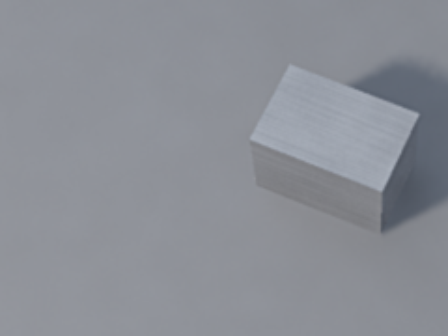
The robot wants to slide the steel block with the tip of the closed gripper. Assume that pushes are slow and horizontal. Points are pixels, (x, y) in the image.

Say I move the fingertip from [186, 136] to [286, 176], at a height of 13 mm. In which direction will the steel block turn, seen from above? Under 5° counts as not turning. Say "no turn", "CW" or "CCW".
CCW

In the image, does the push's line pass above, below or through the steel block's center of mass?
Below it

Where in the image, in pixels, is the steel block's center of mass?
[335, 150]

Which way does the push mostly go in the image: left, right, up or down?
right
